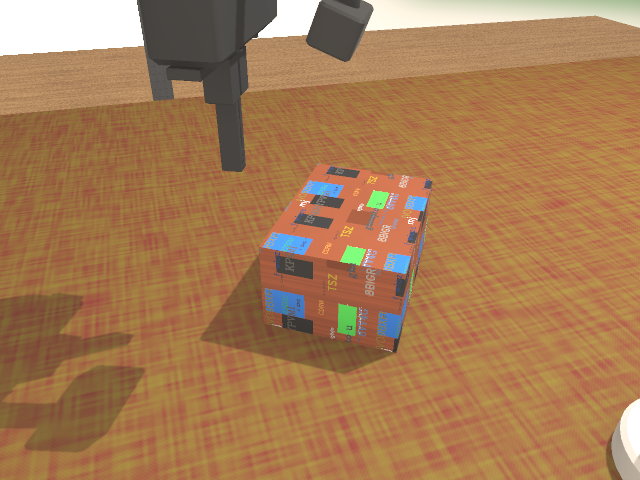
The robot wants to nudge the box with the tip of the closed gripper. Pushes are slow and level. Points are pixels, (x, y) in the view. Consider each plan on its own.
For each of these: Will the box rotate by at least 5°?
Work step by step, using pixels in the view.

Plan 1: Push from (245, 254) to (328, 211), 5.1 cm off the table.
Center of mass: (353, 247)
Looking along the push, its line passes 4.0 cm left of the center of mass.
Pushing on the left turns it clockwise.
Answer: Yes.

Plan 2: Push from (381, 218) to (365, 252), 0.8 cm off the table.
Center of mass: (353, 247)
Looking along the push, its line passes 0.2 cm left of the center of mass.
That leaves almost no lever to turn it.
Answer: No.

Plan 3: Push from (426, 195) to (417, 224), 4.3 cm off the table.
Center of mass: (353, 247)
Looking along the push, its line passes 4.8 cm left of the center of mass.
Pushing on the left turns it clockwise.
Answer: Yes.

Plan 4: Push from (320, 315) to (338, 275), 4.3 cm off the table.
Center of mass: (353, 247)
The line of the push goes through the center of mass.
That leaves almost no lever to turn it.
Answer: No.
